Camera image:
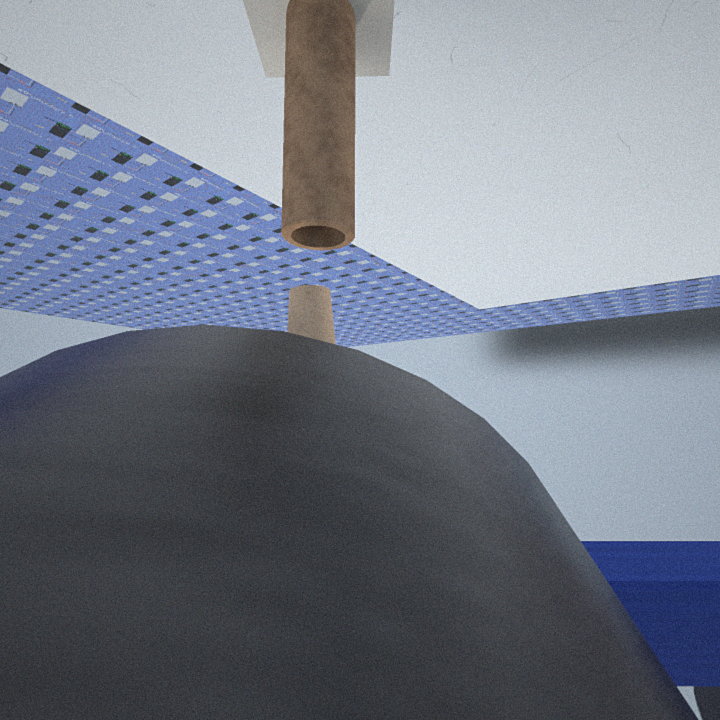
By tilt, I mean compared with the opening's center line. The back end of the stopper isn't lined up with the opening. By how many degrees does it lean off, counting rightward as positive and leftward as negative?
+2°
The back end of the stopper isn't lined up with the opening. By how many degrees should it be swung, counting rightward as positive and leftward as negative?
-2°
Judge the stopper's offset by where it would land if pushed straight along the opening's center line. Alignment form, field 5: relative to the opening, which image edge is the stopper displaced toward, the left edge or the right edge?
Left edge
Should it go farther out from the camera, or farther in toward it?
Farther in toward the camera, 4.4 mm.
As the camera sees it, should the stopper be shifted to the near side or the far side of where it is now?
the near side
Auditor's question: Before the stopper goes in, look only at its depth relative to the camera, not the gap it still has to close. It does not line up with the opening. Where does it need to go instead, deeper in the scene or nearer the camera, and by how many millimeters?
Nearer the camera, 4.4 mm
